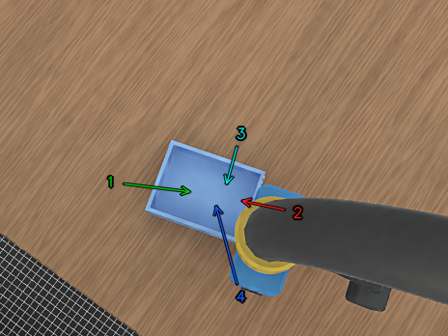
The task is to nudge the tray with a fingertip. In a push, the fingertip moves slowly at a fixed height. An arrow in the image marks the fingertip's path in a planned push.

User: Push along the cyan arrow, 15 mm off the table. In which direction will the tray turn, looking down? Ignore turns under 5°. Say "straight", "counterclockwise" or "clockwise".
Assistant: clockwise
